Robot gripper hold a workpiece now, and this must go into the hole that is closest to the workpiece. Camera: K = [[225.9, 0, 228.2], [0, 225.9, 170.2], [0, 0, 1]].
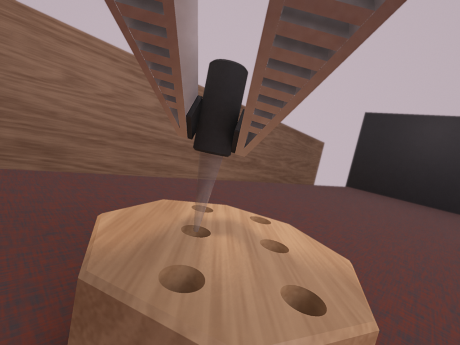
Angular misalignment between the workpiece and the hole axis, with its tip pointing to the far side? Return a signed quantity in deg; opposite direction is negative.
0.0
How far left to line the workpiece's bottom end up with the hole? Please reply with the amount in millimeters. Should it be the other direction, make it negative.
-0.2
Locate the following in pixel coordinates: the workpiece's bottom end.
(195, 231)
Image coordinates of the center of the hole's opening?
(196, 230)
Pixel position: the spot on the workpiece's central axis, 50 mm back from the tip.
(217, 126)
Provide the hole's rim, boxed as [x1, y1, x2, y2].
[180, 225, 210, 237]
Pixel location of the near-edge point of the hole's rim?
(194, 236)
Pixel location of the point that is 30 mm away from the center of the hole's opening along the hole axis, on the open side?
(208, 169)
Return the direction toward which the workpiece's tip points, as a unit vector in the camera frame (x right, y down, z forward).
[-0.21, 0.97, 0.10]
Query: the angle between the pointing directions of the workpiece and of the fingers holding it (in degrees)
53.4°
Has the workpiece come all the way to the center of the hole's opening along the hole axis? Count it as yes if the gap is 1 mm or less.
Yes
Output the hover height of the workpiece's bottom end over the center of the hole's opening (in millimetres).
0.2 mm
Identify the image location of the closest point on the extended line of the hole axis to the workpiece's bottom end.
(196, 230)
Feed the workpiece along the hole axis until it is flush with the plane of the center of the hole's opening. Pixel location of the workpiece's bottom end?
(195, 231)
